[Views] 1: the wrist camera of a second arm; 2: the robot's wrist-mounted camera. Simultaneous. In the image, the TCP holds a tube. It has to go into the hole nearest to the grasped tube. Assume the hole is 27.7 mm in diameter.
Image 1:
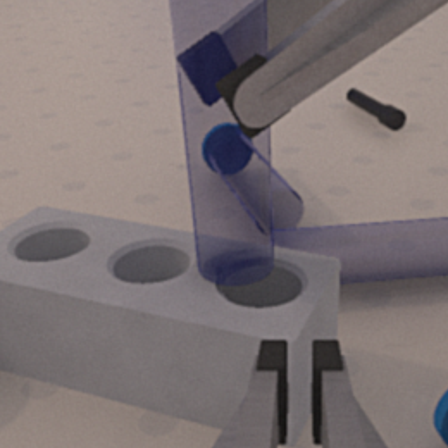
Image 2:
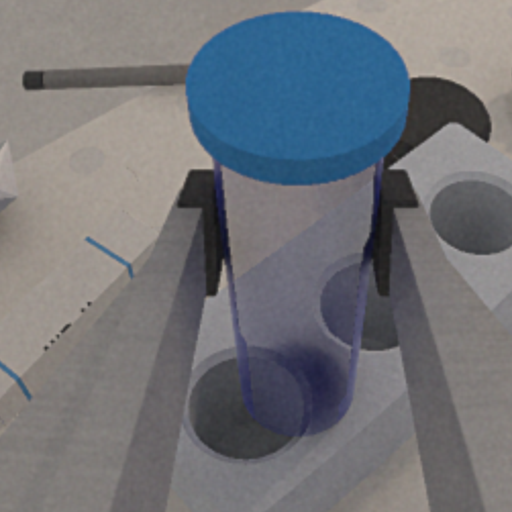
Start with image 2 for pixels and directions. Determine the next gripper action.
Move the tube 12.6 mm to the left and 3.3 mm nearer to the camera. Then slide it straight in.
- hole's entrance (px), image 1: [261, 281]
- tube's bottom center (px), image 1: [236, 267]
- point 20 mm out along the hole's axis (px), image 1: [259, 229]
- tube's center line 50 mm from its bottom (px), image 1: [227, 130]
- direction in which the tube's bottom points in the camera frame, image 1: [0.00, 0.83, 0.56]
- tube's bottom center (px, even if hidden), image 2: [297, 387]
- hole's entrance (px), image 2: [245, 403]
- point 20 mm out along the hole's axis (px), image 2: [240, 363]
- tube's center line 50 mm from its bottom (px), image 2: [297, 268]
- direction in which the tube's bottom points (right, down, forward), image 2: [0.00, 0.73, 0.69]
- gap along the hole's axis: 0.1 mm
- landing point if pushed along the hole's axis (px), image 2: [297, 387]
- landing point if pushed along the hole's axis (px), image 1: [236, 267]
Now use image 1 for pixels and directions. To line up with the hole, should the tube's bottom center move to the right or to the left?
right
